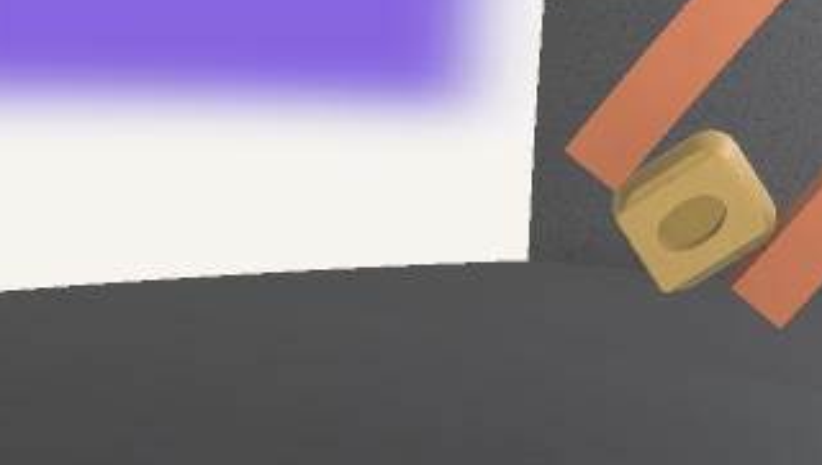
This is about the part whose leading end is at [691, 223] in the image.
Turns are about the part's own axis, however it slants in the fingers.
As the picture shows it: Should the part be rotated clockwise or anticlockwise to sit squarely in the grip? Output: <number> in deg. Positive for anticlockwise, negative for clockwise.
17
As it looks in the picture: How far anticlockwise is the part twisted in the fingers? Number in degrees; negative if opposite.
-17
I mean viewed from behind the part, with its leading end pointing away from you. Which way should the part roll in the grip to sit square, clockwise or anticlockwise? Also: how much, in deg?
17° clockwise
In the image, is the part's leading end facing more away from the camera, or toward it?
Toward
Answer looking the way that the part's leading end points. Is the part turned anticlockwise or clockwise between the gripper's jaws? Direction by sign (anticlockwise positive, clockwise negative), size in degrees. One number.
17
